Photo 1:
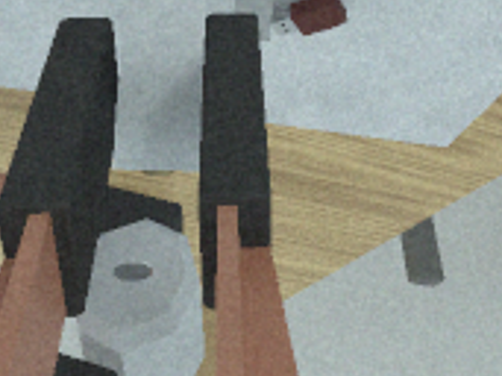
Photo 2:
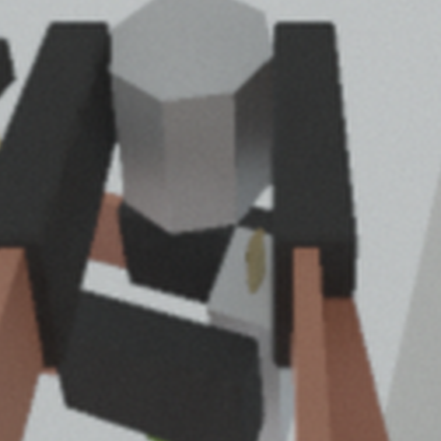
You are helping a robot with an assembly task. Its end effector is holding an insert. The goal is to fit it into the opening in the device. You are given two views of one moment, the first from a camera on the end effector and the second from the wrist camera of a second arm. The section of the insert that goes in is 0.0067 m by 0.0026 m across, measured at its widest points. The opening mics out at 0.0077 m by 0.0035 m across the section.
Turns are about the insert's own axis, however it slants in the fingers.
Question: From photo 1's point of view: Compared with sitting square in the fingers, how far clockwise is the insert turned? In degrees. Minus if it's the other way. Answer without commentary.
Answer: 0

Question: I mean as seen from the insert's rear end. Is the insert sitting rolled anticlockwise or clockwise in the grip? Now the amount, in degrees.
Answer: 0°
